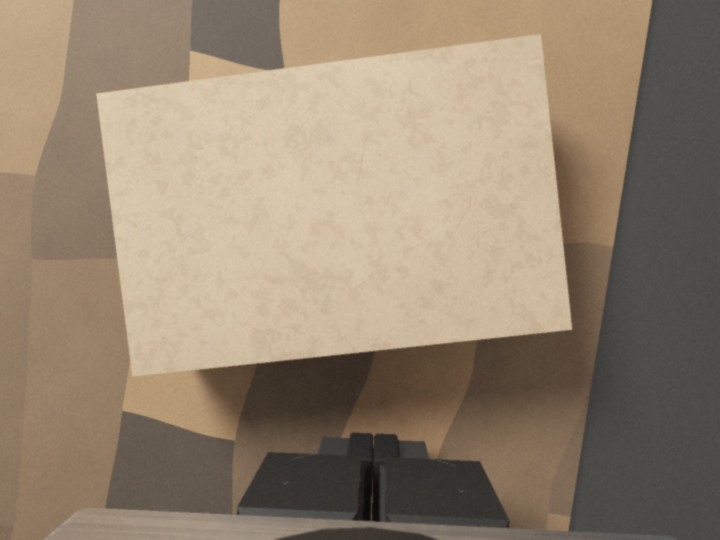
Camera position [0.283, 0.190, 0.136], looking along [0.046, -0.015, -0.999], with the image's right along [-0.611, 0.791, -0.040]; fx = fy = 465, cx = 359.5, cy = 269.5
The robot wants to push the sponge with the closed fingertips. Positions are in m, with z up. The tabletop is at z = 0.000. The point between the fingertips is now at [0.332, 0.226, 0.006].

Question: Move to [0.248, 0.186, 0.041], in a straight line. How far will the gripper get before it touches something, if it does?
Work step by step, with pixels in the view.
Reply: Path of the gripper's tip: [372, 471] to [467, 108]
Height above the table: 0.006 m to 0.041 m
After 0.031 m, a finger hits the sponge at [374, 349].
Answer: About 0.031 m

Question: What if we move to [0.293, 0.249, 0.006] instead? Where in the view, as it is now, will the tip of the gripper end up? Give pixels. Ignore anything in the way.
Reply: [524, 415]

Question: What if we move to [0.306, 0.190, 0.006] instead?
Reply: [329, 321]
